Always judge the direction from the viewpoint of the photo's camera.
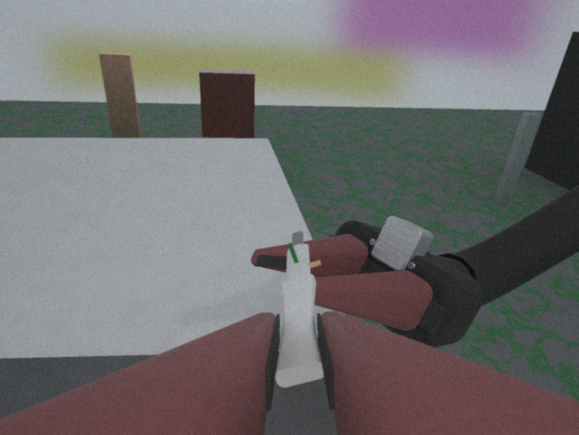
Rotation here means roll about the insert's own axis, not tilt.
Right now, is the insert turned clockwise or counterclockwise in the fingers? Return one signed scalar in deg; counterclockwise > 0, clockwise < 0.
17
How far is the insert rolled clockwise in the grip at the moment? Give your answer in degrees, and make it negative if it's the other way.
-17
